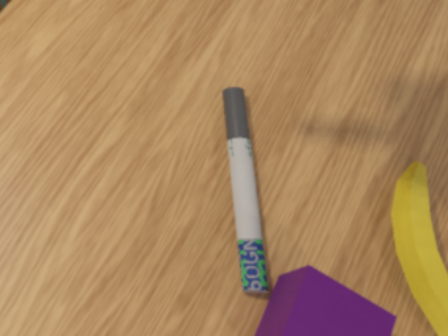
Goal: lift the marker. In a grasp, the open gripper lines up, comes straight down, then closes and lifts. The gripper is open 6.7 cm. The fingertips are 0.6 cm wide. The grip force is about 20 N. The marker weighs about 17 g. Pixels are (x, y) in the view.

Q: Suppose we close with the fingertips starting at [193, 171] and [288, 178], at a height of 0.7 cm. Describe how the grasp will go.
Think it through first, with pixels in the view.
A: Way in: clear.
The fingers overlap it by 0.9 cm from their tips.
Width at the pads: 1.5 cm
Once gripped, the pads press on it head-on.
Weight: about 17 g
Center of mass: [243, 182], 0.5 cm horizontally from the middle of where it's gripped
The pads can hold that.
Answer: It's held firmly, and lifts cleanly.
